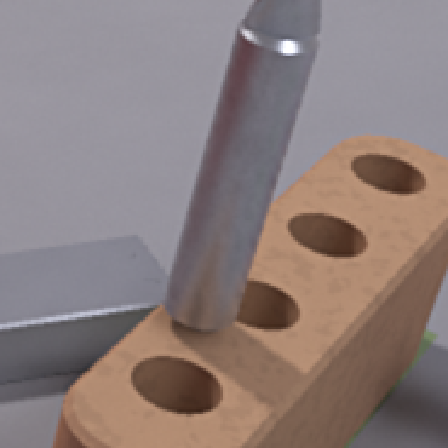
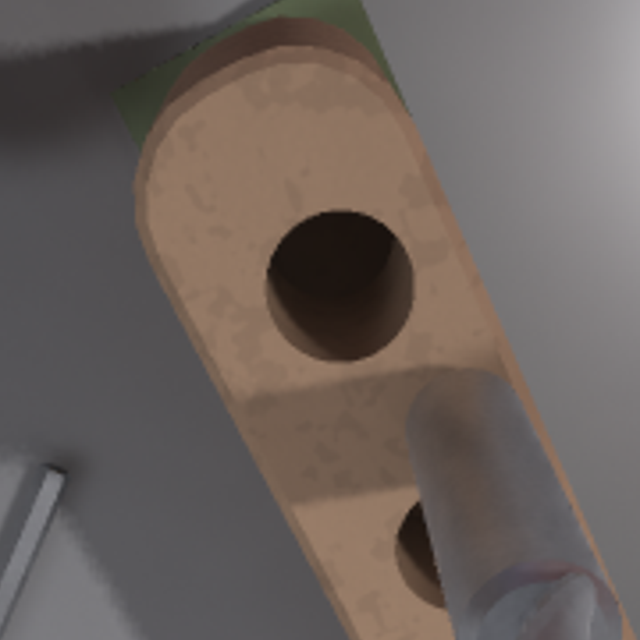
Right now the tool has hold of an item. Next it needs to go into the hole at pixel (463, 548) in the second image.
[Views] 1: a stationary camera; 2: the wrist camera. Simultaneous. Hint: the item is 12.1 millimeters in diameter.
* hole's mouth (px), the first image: [257, 304]
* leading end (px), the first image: [197, 314]
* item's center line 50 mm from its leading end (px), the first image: [277, 37]
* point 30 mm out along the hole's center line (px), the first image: [304, 149]
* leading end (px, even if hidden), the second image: [464, 425]
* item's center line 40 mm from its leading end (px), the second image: [519, 580]
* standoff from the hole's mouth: 1.7 mm
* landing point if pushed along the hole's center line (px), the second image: [462, 420]
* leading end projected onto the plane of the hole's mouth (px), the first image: [195, 322]
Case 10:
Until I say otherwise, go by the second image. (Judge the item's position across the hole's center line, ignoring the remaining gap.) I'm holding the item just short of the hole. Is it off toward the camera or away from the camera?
It's off toward the camera.
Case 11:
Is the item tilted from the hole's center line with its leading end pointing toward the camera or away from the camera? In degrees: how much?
toward, 1 deg
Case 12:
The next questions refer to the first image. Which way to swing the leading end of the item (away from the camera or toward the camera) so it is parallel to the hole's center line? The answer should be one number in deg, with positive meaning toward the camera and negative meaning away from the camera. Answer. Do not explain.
-1
